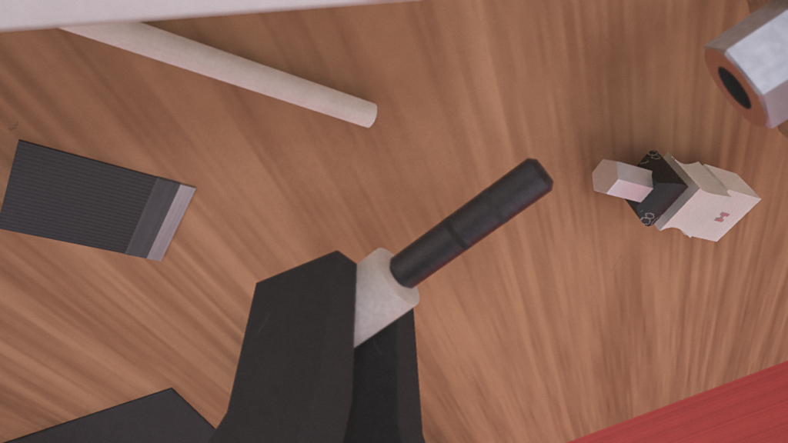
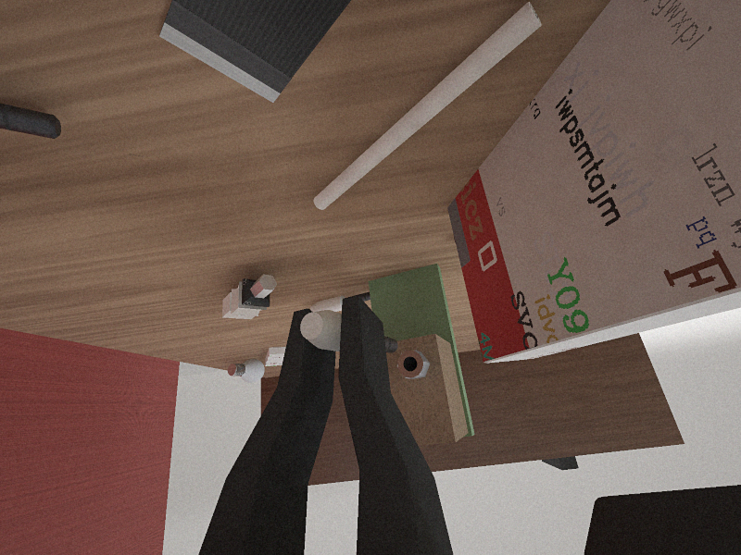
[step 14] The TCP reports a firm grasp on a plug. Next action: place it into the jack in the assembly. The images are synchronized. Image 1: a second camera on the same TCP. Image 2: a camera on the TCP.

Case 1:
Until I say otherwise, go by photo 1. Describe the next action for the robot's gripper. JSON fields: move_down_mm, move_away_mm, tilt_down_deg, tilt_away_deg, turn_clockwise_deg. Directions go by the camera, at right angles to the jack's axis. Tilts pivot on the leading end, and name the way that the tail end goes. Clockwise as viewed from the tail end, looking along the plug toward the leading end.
{"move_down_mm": 4.9, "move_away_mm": -3.0, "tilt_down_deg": -2, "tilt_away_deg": -1, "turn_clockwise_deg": 0}
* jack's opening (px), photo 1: (734, 87)
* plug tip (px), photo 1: (545, 170)
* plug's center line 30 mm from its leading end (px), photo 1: (397, 275)
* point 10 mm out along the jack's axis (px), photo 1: (667, 130)
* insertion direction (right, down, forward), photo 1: [0.79, -0.54, -0.29]
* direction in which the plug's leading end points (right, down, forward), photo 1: [0.76, -0.57, -0.30]
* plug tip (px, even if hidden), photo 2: (391, 345)
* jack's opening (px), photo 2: (410, 363)
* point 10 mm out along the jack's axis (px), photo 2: (404, 362)
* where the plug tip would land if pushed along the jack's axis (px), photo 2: (410, 352)
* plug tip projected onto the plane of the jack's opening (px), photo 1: (708, 62)
